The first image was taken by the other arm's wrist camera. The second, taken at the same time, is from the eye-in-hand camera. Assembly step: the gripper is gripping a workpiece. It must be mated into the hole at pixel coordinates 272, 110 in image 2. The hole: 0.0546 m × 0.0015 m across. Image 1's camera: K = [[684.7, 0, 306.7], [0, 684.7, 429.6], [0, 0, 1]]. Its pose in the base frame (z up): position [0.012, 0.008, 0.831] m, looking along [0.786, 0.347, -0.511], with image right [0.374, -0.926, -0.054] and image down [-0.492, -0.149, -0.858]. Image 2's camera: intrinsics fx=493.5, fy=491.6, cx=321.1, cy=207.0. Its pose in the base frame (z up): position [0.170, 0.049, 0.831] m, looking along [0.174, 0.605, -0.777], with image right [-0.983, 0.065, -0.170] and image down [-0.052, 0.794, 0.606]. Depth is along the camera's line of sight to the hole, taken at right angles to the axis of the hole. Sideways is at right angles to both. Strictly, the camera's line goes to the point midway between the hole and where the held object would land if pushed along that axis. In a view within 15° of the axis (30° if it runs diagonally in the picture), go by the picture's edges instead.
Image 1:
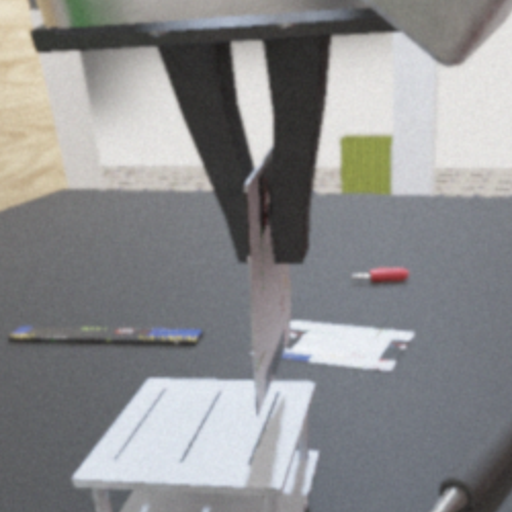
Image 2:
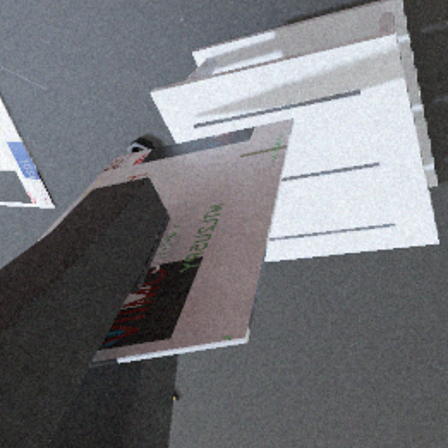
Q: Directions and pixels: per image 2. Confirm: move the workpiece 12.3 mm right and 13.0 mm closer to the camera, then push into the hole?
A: Not yet. Swing the workpiece's rear end 2 degrees left and 12 degrees farther from the camera, pivoting on its tip. Turn it 3 degrees counterclockwise, as seen from its rear end. Then make that move, and slide it straight in.
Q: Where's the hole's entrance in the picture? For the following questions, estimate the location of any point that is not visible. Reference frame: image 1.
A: (265, 424)
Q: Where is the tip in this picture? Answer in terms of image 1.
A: (274, 373)
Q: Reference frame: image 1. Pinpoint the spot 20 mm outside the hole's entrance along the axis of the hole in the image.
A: (260, 377)
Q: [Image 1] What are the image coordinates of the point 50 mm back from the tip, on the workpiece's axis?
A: (271, 257)
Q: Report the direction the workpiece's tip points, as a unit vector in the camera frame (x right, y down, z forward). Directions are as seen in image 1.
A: [-0.01, 0.74, 0.67]
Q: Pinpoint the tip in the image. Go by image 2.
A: (203, 138)
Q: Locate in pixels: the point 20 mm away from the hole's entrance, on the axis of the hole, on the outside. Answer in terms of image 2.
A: (254, 144)
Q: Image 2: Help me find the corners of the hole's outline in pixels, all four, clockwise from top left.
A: (195, 124), (356, 90), (358, 95), (197, 128)
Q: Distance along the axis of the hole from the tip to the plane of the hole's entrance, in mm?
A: 12.9 mm
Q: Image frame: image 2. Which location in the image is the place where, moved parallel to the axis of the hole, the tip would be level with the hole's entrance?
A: (218, 118)
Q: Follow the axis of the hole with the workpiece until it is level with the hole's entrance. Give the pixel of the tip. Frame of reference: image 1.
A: (277, 402)
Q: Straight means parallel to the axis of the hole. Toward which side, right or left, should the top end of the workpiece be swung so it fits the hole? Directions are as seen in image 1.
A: left
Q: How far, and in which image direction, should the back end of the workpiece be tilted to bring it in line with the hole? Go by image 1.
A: 3° to the left
